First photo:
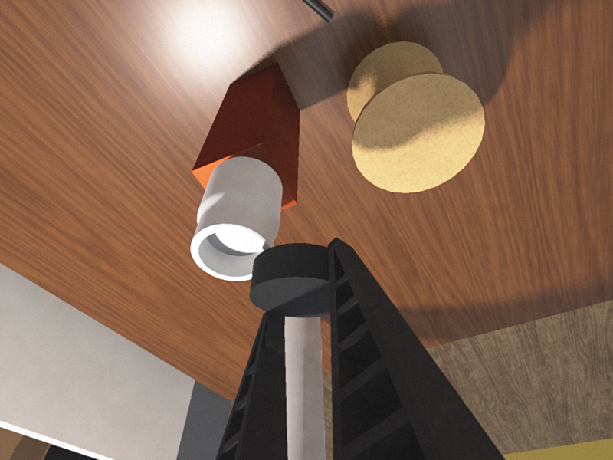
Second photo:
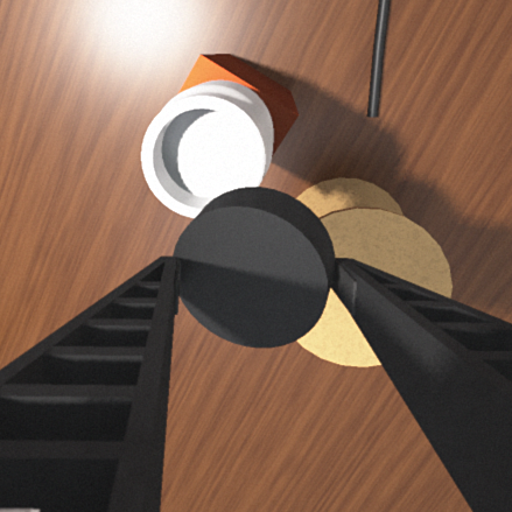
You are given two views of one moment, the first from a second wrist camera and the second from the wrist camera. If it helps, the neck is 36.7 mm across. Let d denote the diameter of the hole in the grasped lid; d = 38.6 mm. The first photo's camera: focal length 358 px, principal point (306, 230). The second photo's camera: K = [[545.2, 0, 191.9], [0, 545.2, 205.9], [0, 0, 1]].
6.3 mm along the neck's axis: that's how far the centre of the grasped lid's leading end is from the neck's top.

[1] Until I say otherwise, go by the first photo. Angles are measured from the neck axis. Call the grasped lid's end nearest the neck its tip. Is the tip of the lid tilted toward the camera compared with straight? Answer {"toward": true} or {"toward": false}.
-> {"toward": true}
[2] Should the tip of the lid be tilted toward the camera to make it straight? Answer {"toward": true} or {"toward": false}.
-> {"toward": false}
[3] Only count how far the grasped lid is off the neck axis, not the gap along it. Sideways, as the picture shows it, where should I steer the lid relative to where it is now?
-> Further left
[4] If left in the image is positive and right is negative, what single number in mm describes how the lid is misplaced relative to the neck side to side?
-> -32 mm
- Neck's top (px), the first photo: (231, 255)
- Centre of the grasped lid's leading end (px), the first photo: (301, 268)
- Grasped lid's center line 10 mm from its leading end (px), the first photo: (300, 288)
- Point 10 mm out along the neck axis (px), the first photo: (228, 272)
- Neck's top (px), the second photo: (202, 159)
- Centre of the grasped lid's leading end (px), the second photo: (259, 255)
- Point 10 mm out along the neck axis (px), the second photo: (197, 166)
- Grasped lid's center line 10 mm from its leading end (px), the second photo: (250, 271)
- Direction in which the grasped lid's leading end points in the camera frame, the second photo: [0.35, -0.38, 0.86]
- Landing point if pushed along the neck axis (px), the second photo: (260, 247)
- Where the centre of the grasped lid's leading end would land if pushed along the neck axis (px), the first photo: (301, 257)
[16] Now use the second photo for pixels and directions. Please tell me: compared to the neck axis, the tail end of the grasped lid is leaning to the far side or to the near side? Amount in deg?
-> Far side, 10.4 degrees
